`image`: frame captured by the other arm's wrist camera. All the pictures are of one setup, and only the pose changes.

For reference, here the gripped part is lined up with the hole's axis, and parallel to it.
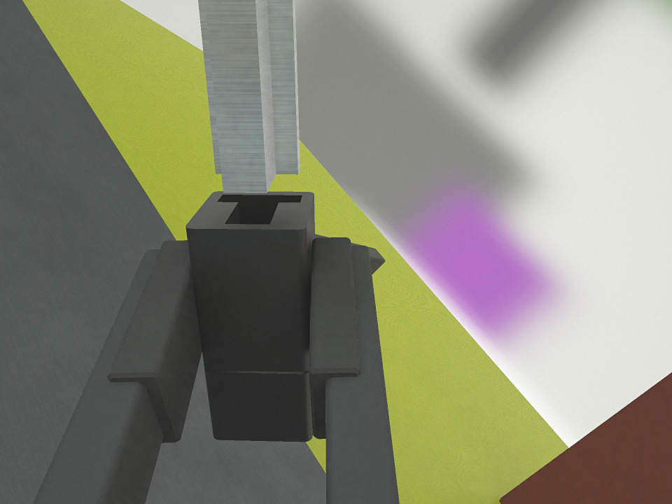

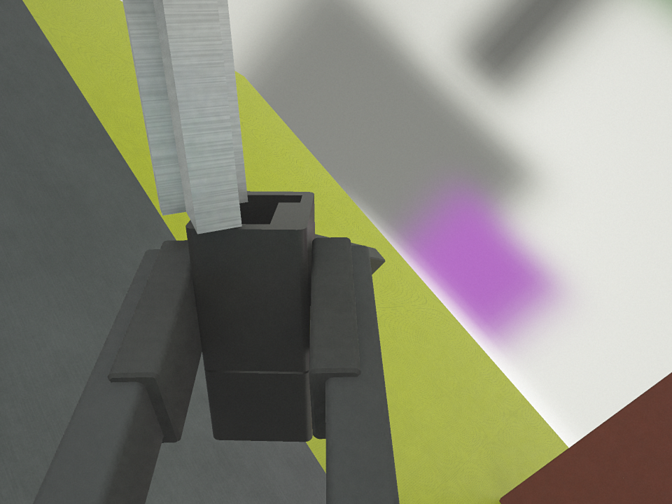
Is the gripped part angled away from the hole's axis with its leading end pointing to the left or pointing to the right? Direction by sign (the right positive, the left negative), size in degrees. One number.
1.4
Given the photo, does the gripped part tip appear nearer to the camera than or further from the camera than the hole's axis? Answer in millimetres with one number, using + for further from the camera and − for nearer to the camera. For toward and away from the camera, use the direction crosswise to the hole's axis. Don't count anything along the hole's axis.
-2.9
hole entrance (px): (255, 208)

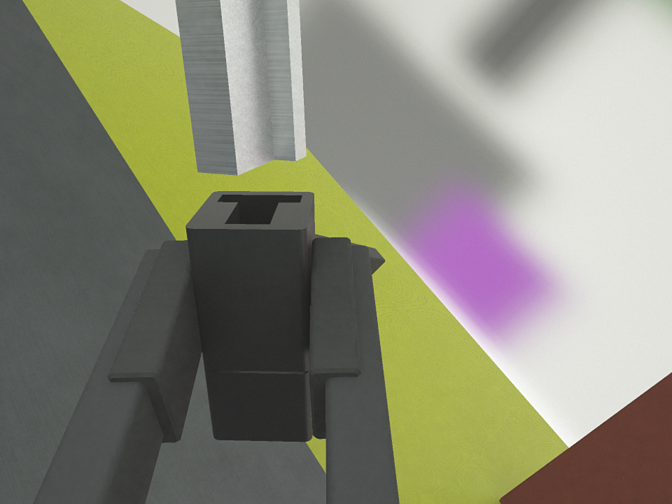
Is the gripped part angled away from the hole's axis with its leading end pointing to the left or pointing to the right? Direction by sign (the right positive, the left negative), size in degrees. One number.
1.0
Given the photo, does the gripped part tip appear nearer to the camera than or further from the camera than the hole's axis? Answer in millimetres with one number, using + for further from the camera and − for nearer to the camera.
-5.9
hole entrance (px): (255, 208)

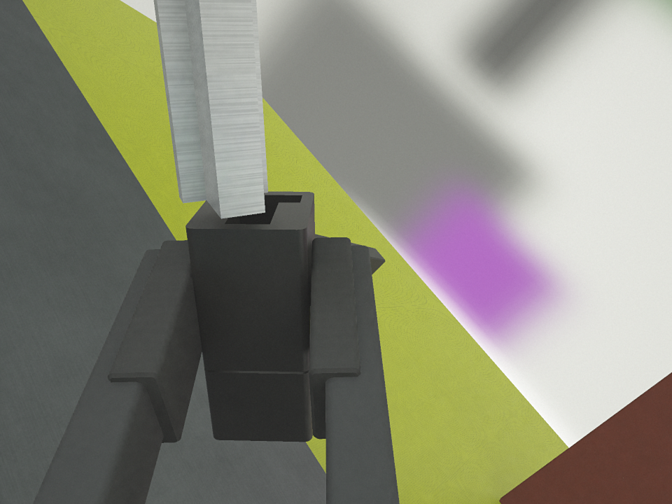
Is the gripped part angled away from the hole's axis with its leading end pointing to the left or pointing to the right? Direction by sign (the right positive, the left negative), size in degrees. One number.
0.1
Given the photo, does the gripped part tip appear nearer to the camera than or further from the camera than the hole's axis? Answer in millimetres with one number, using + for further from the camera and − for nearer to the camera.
-4.0
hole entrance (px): (255, 208)

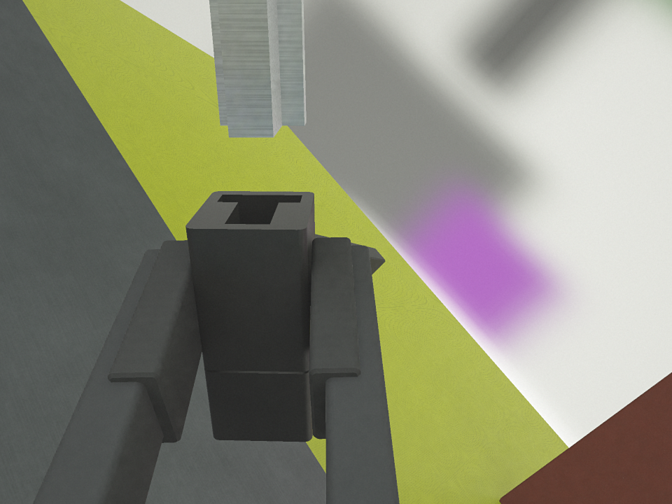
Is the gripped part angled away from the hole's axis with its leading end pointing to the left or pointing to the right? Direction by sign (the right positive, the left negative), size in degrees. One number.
-0.2
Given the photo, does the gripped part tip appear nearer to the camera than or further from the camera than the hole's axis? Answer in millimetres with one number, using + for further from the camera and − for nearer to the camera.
1.7
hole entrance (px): (255, 208)
